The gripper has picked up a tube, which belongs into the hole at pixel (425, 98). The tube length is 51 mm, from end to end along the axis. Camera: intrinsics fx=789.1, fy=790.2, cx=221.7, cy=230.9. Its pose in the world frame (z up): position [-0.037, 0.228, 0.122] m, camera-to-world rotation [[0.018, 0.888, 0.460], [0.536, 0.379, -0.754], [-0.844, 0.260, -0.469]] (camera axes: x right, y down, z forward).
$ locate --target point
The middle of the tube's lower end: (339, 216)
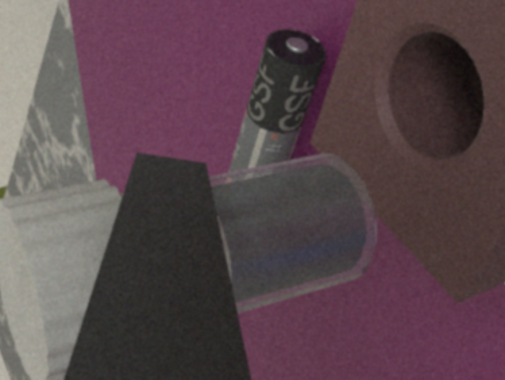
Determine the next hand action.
Swing the tube's tail end 3° toward the bottom of the picture and 3° nearer to the camera, pivoting on its tip. Shift the tube 14 mm toward the top of the picture and 5 mm nearer to the camera. Then guide it straight in.

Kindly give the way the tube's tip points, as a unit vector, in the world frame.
[0.03, 0.07, -1.00]

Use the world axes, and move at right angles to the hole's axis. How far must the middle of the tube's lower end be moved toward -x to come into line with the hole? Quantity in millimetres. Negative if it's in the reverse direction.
+15

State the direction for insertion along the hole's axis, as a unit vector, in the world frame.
[0.00, 0.00, -1.00]

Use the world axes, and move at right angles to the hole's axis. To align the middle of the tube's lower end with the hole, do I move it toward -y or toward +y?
-y

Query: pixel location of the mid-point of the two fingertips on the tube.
(157, 229)

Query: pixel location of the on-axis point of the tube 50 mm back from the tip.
(22, 293)

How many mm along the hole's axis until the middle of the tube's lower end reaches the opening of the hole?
19 mm

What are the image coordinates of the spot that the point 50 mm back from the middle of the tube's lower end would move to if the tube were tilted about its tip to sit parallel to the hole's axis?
(32, 316)

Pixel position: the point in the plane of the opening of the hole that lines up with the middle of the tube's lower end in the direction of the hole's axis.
(428, 187)
